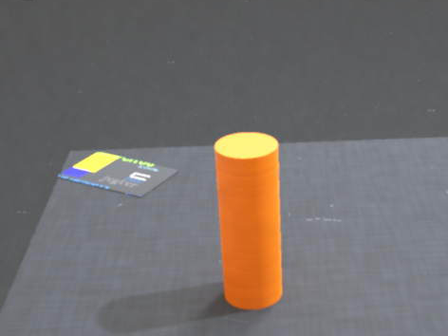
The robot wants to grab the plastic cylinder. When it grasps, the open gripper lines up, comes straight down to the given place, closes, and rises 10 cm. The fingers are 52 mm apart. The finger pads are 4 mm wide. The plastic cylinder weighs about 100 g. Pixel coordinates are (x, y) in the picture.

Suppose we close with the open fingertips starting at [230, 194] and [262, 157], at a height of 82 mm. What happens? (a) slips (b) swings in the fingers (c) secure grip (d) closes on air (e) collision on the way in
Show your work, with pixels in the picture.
Way in: clear.
The fingers overlap it by 22 mm from their tips.
Width at the pads: 37 mm
Once gripped, the pads press on it about 5° from head-on.
Weight: about 100 g
Center of mass: [250, 222], 3 mm horizontally from the middle of where it's gripped
The pads can hold that.
Answer: c
